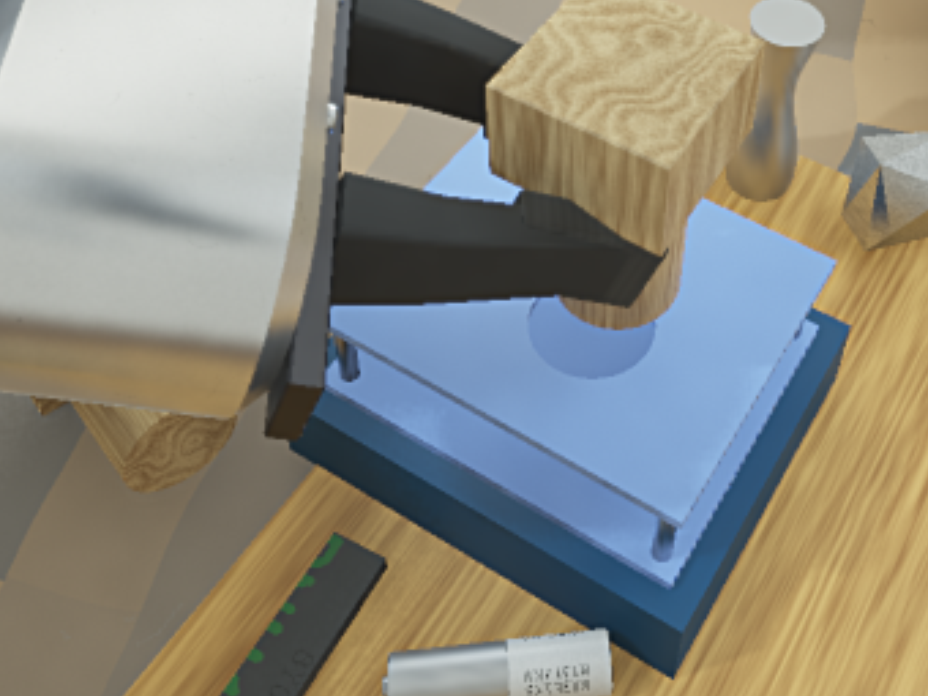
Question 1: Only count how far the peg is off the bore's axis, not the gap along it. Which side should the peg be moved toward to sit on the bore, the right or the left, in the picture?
left

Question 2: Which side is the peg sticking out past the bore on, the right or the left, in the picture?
right

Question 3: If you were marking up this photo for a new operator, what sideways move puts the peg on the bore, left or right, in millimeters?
Left, 5 mm
